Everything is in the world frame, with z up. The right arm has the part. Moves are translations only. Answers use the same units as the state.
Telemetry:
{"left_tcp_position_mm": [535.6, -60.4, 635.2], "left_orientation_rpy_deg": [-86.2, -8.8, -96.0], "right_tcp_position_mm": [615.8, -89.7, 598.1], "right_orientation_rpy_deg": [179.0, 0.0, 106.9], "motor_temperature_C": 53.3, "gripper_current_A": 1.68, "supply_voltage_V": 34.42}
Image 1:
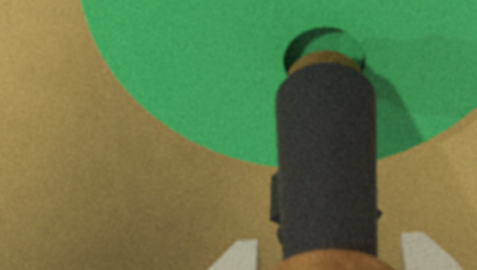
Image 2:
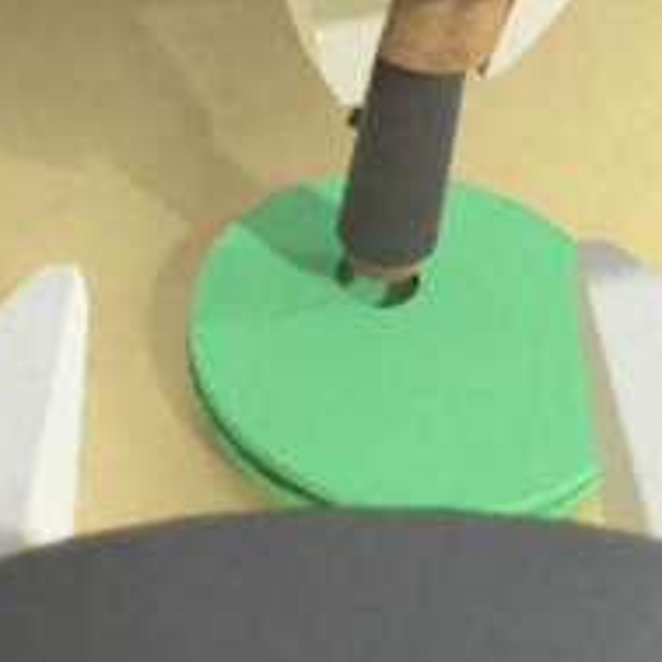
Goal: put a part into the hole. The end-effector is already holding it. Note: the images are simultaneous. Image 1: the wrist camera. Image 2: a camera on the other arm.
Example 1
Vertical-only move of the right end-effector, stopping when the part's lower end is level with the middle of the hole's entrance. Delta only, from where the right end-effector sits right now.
[0.0, 0.0, -5.7]
